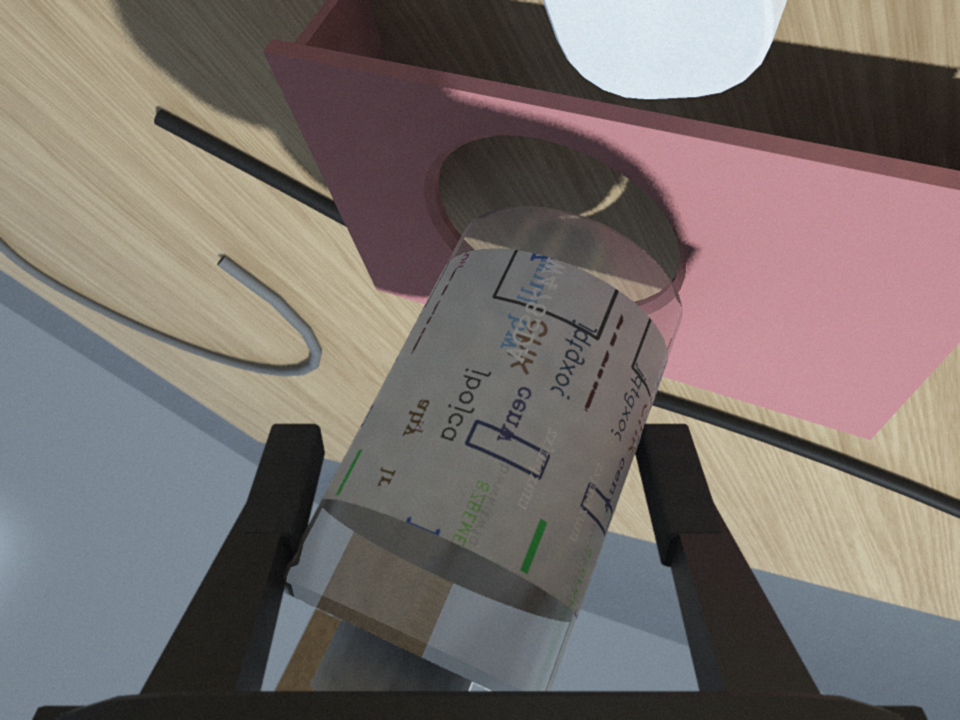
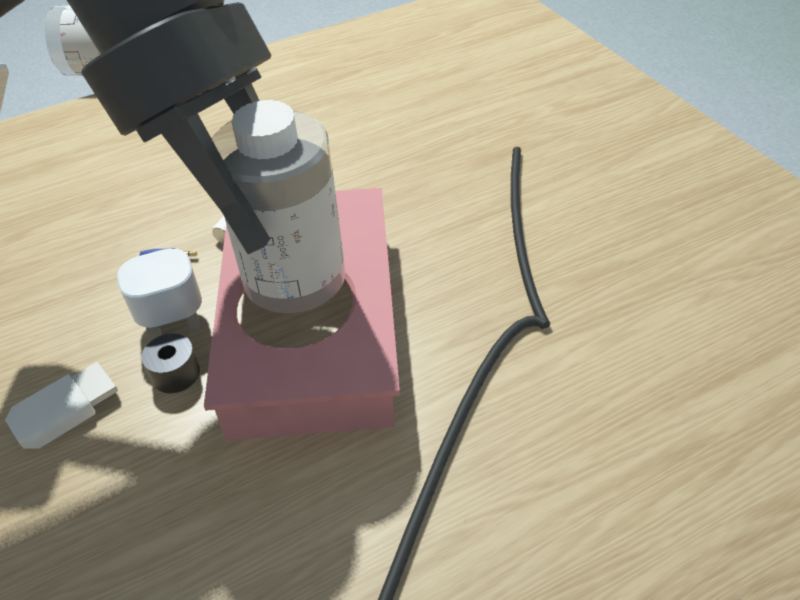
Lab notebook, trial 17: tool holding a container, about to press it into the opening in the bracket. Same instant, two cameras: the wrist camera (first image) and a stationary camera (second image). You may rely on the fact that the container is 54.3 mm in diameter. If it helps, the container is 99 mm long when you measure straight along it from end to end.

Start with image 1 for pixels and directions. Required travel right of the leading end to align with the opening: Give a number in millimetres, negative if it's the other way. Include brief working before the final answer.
Leading end at [569, 280], opening at [548, 240]
Gap along the axis ≈ 8.6 mm
Pushed straight in, it lands at [581, 252]
Its miss has a component of 35.0 px right
Scale that way ≈ 4.18 px/mm
Offset = 35.0 / 4.18 = 8.4 mm
Final answer: -8.4
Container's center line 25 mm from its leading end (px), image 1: [529, 370]
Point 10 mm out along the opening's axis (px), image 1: [533, 273]
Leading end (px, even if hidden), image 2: [294, 277]
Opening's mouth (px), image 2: [294, 300]
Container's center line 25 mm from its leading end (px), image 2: [287, 243]
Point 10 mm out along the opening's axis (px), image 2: [291, 287]
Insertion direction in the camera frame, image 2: [0.04, 0.67, 0.74]
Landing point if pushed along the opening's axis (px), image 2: [297, 288]
